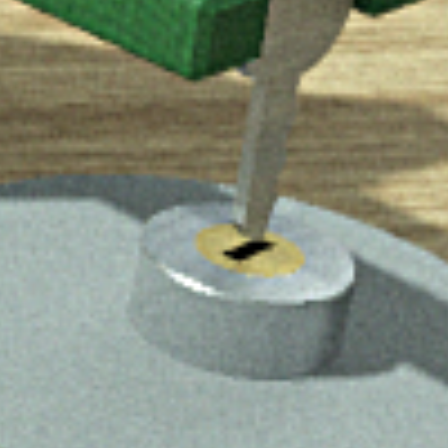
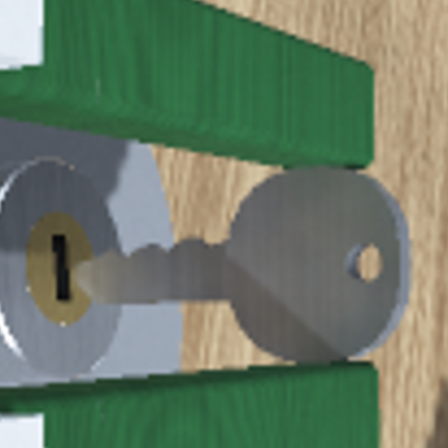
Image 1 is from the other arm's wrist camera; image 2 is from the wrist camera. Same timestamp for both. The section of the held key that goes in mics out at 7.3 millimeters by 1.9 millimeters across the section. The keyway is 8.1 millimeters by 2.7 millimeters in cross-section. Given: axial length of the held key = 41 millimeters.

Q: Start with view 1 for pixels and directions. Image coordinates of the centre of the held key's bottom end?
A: [252, 236]

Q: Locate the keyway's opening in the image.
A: [248, 250]

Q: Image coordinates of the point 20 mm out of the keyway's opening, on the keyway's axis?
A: [279, 96]

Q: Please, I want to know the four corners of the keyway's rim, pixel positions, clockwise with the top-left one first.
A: [220, 254], [259, 237], [277, 245], [238, 263]

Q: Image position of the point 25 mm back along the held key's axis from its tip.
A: [285, 43]

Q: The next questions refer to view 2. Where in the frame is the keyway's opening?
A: [61, 268]

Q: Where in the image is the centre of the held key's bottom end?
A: [80, 273]

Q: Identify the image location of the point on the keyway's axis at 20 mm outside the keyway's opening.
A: [203, 251]

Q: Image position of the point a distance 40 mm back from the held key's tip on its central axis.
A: [393, 262]

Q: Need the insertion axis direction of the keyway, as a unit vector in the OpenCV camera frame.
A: [-0.94, 0.09, 0.34]

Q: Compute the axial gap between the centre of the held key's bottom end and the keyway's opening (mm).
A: 2.3 mm

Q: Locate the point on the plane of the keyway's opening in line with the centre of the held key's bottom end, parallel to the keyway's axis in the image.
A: [65, 275]

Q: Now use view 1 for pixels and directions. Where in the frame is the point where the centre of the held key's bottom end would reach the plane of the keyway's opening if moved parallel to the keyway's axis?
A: [249, 253]

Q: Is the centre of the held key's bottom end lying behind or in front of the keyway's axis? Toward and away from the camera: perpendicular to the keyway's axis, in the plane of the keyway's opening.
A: in front

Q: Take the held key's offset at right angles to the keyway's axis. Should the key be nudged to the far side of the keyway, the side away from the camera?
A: Yes

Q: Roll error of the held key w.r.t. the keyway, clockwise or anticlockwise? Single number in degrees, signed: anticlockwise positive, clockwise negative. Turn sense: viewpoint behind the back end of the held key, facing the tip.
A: -3
